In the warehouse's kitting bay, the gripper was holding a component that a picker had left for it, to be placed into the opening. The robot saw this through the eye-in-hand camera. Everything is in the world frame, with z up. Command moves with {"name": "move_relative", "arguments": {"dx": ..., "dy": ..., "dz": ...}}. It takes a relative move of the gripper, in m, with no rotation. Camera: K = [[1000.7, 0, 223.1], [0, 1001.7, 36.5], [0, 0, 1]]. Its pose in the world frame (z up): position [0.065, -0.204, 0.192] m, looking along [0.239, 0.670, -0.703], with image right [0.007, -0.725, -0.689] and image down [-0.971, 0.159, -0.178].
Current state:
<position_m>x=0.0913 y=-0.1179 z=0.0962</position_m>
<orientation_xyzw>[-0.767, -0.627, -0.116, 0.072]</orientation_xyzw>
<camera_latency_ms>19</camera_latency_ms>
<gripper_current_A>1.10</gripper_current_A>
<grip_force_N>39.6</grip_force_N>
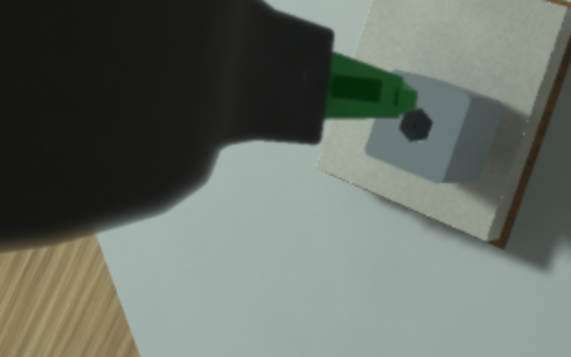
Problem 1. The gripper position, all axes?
x=0.0913 y=-0.1179 z=0.0962
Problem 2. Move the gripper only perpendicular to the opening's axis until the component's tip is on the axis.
{"name": "move_relative", "arguments": {"dx": -0.0042, "dy": 0.0021, "dz": 0.0000}}
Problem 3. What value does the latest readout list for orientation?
[-0.767, -0.627, -0.116, 0.072]
